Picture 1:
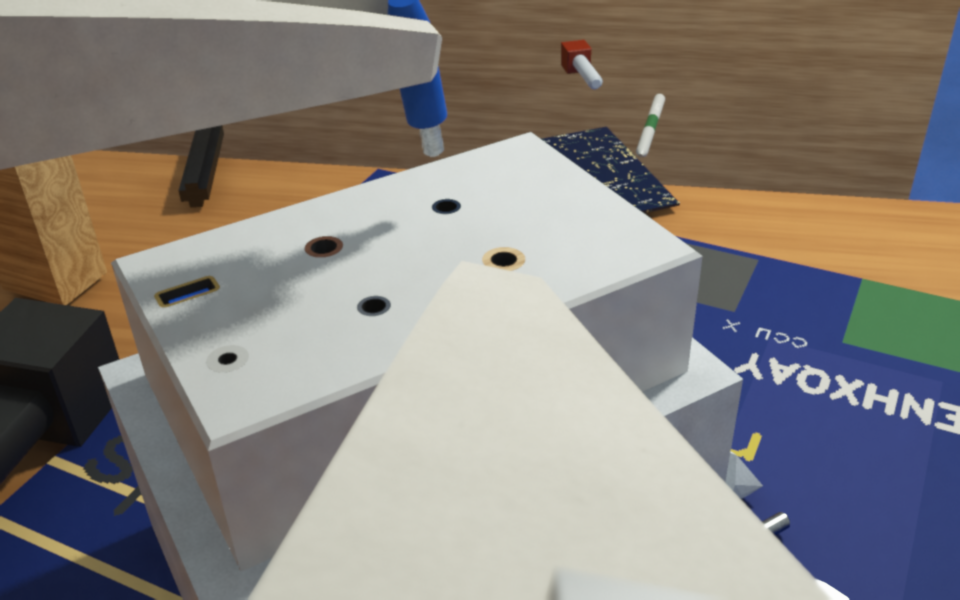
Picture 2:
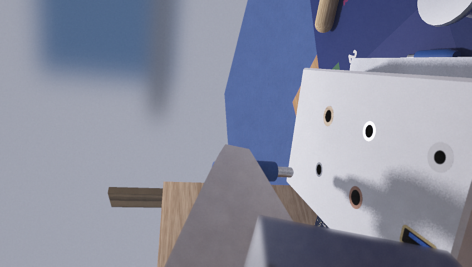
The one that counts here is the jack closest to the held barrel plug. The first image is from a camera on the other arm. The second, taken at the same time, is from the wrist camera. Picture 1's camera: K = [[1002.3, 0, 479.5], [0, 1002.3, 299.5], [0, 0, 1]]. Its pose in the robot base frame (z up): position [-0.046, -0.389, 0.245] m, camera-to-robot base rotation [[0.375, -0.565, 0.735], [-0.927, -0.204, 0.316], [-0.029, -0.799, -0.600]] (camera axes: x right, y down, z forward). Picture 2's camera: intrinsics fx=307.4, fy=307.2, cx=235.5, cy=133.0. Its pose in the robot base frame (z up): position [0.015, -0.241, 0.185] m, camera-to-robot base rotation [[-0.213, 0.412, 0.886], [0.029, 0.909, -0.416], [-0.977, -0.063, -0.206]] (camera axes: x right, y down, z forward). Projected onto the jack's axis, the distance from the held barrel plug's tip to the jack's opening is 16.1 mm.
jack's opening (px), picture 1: x=446, y=206
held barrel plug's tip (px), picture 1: x=434, y=152
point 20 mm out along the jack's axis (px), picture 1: x=442, y=139
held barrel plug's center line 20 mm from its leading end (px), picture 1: x=420, y=85
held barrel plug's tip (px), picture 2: x=291, y=172
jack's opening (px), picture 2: x=319, y=169
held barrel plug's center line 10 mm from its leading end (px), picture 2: x=275, y=171
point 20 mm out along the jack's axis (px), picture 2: x=284, y=168
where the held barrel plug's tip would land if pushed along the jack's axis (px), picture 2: x=320, y=173
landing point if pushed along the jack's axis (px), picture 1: x=437, y=205
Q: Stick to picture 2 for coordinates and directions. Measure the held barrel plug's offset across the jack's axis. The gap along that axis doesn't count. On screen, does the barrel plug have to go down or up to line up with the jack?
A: Up
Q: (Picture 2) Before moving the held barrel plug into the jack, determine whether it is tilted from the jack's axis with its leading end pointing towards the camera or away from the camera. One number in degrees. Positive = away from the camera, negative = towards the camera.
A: 10
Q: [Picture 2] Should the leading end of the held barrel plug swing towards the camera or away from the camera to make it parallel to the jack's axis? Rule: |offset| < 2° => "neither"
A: towards
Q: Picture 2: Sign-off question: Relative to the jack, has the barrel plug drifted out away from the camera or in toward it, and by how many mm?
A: In toward the camera, 1.1 mm
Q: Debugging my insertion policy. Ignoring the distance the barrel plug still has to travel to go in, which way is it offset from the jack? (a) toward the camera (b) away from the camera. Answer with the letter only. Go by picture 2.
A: a
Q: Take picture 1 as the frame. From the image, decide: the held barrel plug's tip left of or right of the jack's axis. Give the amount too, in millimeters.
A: 2.3 mm left
